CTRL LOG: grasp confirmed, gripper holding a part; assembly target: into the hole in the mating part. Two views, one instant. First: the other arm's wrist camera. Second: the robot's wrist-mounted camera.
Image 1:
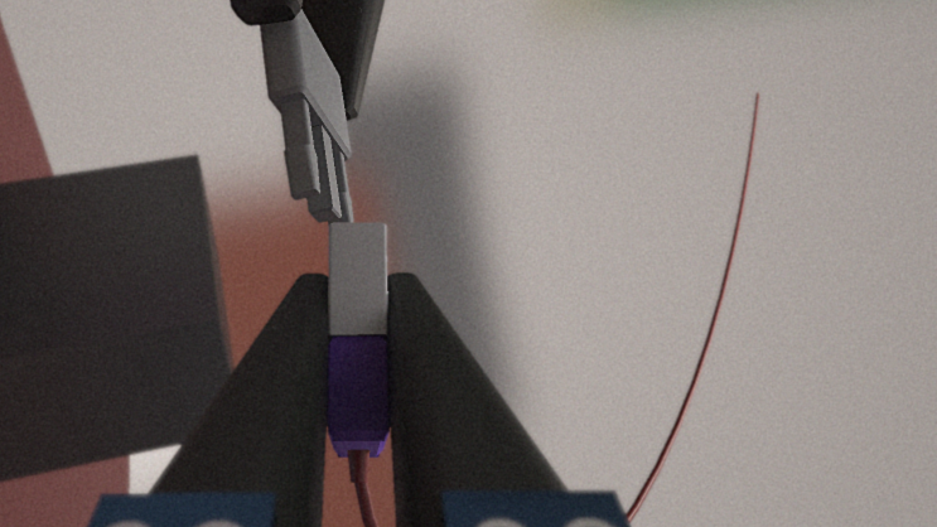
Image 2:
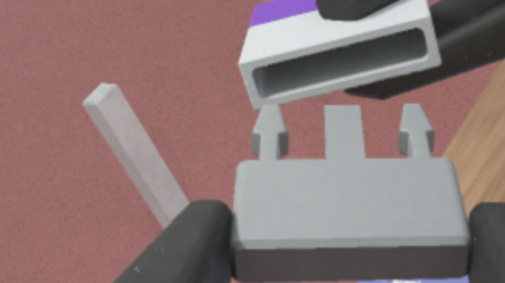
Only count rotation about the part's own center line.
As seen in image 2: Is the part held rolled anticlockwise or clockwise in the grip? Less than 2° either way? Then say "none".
none
